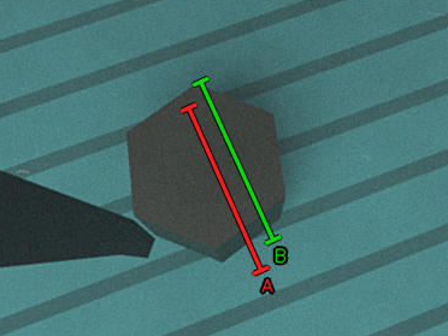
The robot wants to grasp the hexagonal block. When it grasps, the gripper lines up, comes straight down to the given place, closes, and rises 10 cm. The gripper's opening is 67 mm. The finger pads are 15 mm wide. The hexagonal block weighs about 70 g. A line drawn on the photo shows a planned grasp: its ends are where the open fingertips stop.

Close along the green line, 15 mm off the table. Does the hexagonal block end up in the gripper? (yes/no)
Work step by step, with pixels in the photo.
Open fingertips: (200, 81) and (273, 240)
Way in: clear.
The fingers overlap it by 23 mm from their tips.
Width at the pads: 50 mm
Once gripped, the pads press on it about 5° from head-on.
Weight: about 70 g
Center of mass: (209, 179), 12 mm horizontally from the middle of where it's gripped
The pads can hold that.
Answer: yes
